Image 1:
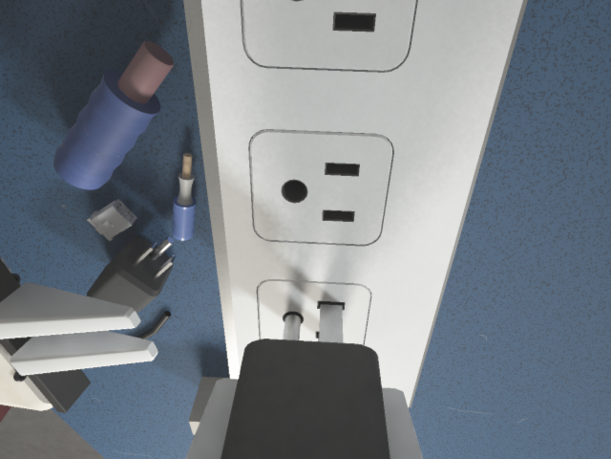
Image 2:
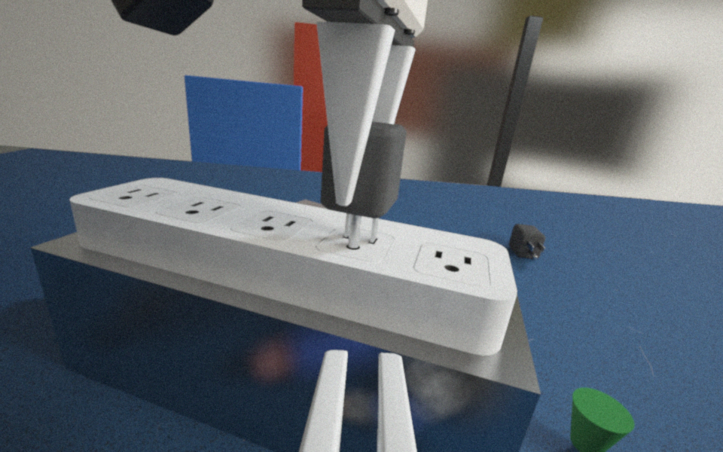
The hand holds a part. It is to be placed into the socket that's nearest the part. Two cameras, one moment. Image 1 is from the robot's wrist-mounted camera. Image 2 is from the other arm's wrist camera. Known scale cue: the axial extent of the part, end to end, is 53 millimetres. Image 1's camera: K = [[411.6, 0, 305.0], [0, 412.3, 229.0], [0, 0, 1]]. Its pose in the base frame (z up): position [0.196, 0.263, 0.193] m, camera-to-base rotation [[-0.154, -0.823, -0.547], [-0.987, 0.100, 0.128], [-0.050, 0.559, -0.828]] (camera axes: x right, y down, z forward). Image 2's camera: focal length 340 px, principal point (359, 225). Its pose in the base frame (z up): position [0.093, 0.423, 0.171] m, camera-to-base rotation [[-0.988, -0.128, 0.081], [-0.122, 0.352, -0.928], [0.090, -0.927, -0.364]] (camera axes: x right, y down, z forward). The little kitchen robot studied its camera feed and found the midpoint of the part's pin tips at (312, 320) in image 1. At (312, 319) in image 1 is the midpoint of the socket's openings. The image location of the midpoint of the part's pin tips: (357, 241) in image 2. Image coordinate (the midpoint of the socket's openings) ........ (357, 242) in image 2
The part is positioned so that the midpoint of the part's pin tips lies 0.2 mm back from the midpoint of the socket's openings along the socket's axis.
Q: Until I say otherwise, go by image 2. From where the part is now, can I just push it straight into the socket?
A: Yes. It's lined up and straight, so guide it straight in.

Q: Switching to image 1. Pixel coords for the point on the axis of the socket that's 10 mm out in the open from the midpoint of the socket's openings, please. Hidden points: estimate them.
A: (311, 346)

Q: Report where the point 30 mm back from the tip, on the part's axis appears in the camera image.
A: (308, 413)

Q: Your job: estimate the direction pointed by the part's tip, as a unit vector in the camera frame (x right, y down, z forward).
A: [0.05, -0.56, 0.83]

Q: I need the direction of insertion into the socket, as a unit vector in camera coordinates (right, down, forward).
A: [0.05, -0.56, 0.83]

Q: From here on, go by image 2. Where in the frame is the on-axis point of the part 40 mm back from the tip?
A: (365, 155)

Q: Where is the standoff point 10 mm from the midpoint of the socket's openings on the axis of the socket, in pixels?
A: (359, 222)

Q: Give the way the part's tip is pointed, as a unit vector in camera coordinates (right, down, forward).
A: [-0.09, 0.93, 0.36]

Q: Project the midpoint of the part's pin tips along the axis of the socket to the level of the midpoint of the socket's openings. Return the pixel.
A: (357, 242)

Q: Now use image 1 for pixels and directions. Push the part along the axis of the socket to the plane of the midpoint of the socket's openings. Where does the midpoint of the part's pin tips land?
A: (312, 319)
